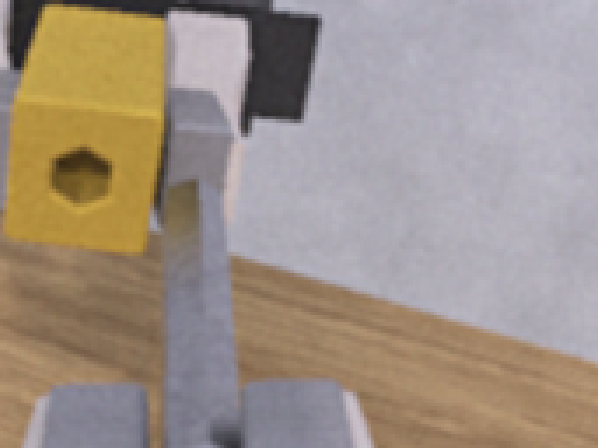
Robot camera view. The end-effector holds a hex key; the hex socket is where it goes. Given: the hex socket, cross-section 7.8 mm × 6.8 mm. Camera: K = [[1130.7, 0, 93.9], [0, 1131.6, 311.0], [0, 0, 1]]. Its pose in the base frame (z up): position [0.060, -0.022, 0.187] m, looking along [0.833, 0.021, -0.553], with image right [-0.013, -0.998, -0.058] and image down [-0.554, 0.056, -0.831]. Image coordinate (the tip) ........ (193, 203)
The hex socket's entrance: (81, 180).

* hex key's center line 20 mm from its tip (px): (195, 292)
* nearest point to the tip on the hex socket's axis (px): (80, 186)
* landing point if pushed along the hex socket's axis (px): (192, 196)
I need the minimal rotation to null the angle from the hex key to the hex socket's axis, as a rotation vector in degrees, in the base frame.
[0, 0, 0]
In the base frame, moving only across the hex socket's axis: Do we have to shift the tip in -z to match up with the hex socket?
no
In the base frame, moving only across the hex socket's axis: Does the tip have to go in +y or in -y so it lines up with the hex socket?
+y
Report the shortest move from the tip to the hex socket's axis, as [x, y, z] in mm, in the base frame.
[1.0, 12.8, 2.5]
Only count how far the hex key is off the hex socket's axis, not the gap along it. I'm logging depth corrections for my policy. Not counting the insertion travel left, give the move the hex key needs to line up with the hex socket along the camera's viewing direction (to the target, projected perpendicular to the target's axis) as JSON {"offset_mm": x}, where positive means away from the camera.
{"offset_mm": -1}
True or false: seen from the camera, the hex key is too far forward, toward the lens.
False
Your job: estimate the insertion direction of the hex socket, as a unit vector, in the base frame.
[1.00, -0.07, -0.03]
